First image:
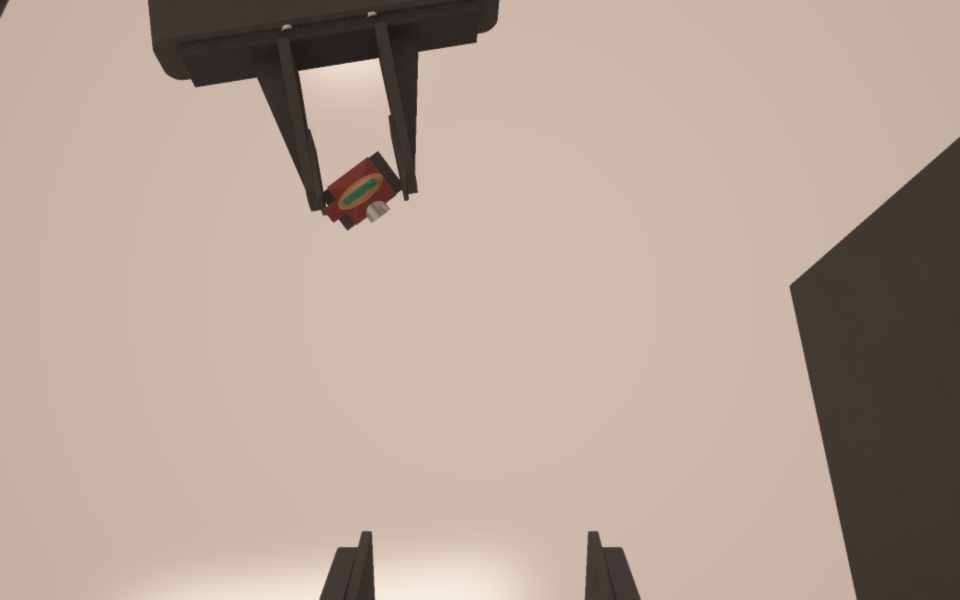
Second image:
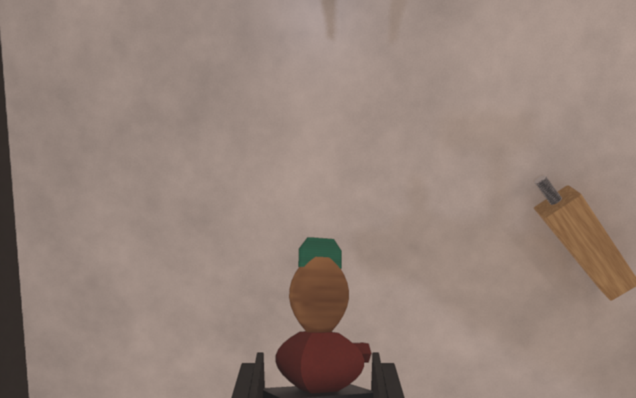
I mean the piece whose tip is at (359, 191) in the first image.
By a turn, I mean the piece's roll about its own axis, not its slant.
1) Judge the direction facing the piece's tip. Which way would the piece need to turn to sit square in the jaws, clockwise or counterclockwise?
clockwise
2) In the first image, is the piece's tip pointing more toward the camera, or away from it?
toward
